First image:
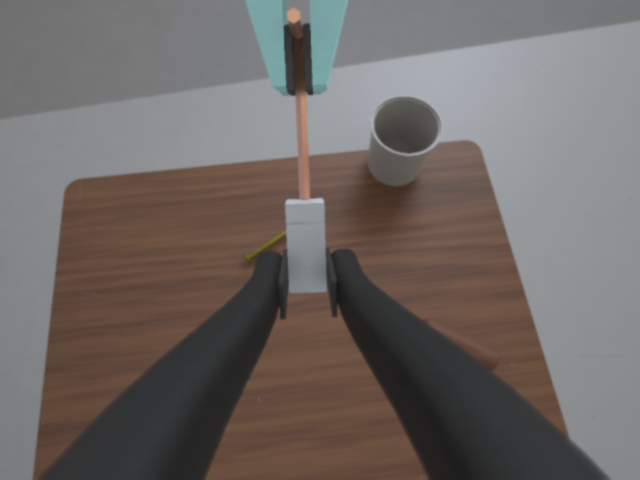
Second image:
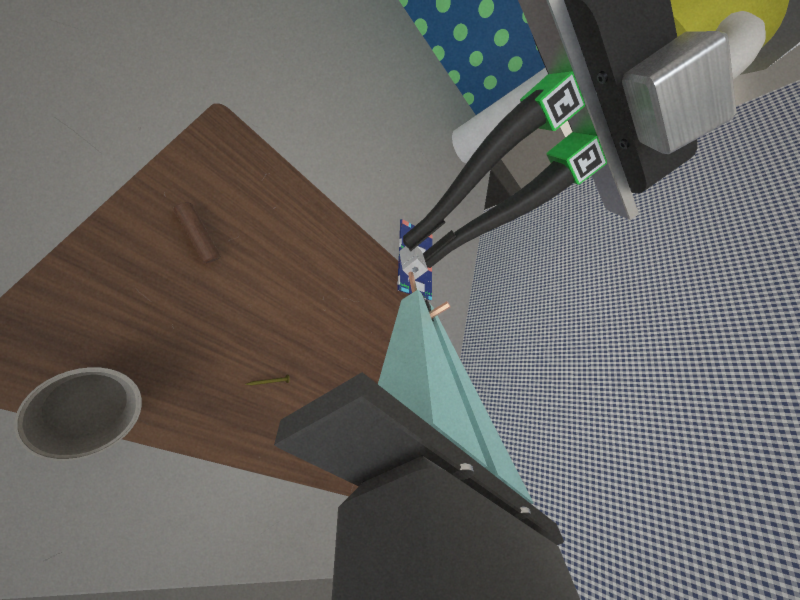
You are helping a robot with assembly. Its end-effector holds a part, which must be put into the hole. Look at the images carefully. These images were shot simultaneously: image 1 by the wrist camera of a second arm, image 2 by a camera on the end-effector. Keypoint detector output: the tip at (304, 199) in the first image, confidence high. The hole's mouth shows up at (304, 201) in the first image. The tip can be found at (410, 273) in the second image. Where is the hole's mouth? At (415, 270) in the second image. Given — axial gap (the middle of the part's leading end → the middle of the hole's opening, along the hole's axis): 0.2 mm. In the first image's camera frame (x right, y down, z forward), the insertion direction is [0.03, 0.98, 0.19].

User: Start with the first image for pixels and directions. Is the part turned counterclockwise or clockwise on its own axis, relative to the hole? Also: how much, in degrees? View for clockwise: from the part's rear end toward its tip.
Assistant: Can't tell exactly from this view: probably between 28° clockwise and 12° counterclockwise. I'd look again from closer, or from another side.
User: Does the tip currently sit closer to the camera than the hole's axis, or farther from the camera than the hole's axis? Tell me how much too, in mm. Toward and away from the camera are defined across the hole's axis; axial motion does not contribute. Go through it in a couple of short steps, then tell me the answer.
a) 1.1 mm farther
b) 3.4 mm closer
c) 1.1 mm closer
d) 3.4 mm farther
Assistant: The first image: tip at (304, 199), hole at (304, 201)
The second image: tip at (410, 273), hole at (415, 270)
Let g be the gap along the axis, d the offset away from the first image's camera, and s the offset to the right in the first image
s ≈ 0.1 mm
In the first image it looks 0.5 mm out along the axis: 0.99 g + 0.11 d = 0.5
In the second image it looks -3.1 mm across the axis (right is positive): -0.9 d - 0.44 s = -3.1
Solving: g = 0.1 mm, d = 3.4 mm
=> d
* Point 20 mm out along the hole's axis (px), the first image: (301, 124)
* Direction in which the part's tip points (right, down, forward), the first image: [0.03, 0.98, 0.19]
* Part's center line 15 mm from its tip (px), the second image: (413, 287)
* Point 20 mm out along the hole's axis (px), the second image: (420, 289)
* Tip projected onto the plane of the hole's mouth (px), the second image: (410, 273)
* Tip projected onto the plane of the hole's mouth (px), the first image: (304, 199)
